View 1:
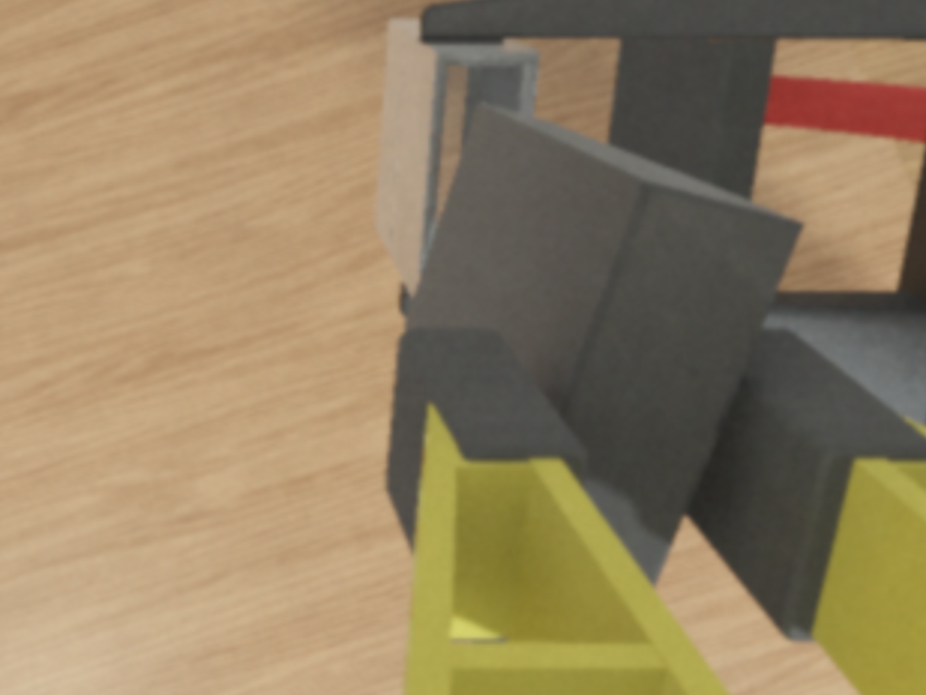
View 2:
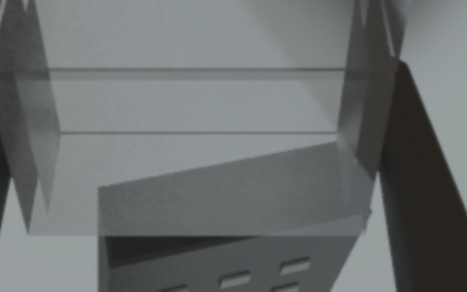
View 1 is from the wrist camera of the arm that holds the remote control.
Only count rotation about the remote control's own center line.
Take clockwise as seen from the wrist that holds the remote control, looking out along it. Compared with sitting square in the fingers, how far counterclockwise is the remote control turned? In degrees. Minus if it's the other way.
-14.9
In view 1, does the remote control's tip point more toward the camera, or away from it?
away
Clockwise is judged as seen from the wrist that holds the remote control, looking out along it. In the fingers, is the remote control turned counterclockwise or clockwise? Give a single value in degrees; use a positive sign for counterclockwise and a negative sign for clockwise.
-14.9
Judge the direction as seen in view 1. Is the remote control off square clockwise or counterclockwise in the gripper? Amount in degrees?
clockwise, 14.9°
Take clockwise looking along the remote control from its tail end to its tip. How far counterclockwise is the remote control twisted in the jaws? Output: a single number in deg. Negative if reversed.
-14.9
